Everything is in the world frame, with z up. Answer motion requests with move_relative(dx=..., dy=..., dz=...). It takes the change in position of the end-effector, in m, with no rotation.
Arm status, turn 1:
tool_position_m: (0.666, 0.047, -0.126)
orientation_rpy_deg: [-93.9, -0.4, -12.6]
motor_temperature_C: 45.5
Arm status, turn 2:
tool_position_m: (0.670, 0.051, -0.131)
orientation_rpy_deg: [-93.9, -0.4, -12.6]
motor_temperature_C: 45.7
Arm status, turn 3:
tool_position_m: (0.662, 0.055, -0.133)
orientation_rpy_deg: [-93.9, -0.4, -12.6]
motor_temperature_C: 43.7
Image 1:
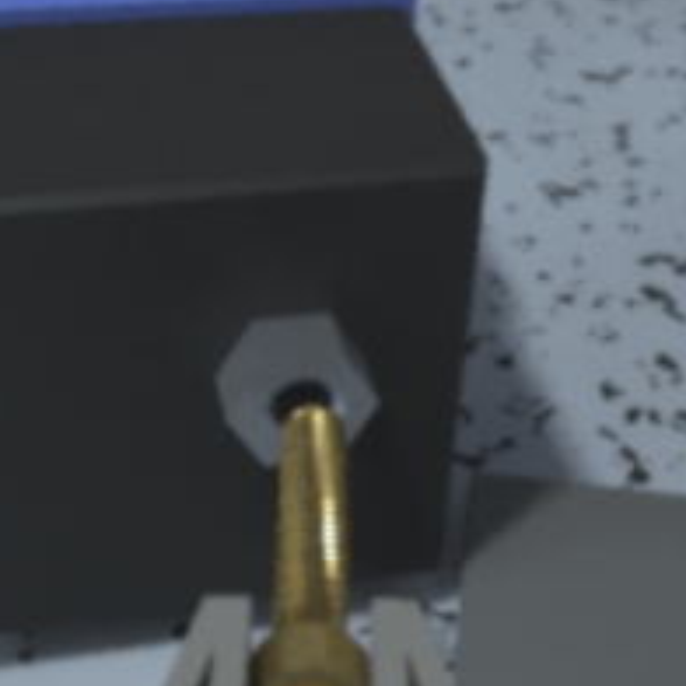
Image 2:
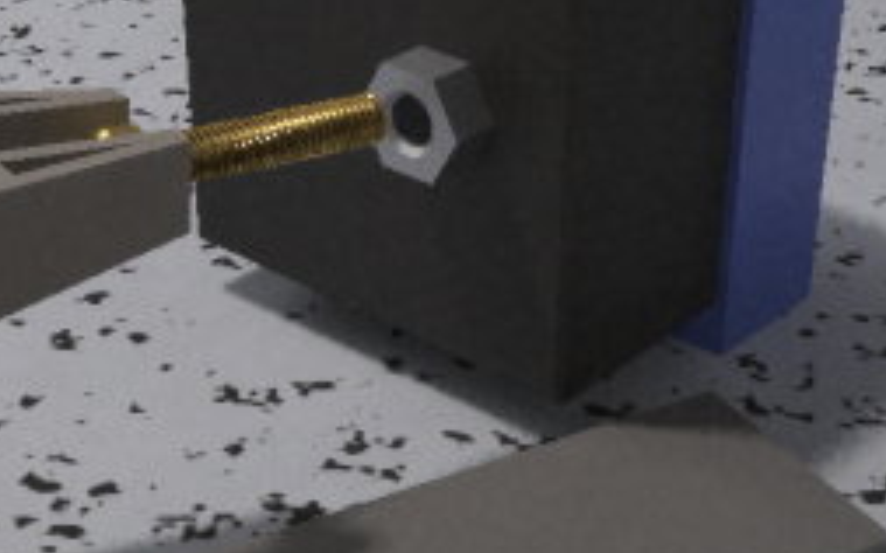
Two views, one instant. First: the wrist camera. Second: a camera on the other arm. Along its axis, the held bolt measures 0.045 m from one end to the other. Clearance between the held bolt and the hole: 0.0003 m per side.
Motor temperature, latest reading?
43.7 C

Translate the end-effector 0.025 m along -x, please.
move_relative(dx=-0.025, dy=0.000, dz=0.000)
